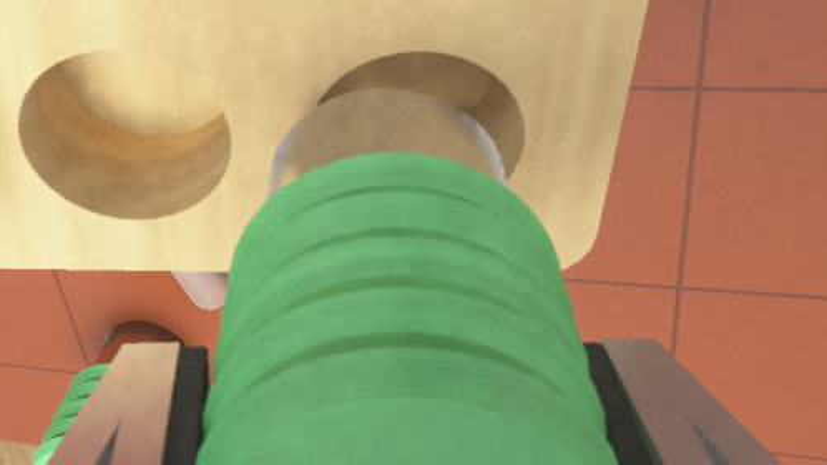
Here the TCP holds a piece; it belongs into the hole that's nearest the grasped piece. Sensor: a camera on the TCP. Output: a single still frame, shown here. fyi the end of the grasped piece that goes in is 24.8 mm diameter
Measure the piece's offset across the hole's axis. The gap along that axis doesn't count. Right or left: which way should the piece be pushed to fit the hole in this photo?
It should be pushed to the right.

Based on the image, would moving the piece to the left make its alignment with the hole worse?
Yes

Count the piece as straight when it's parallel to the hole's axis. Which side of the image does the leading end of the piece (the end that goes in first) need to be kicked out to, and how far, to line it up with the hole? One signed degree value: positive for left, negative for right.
2°

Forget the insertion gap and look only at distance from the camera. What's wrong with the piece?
Too close to the camera.

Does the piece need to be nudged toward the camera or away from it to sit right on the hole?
Away from it

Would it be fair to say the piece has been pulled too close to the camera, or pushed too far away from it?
pulled
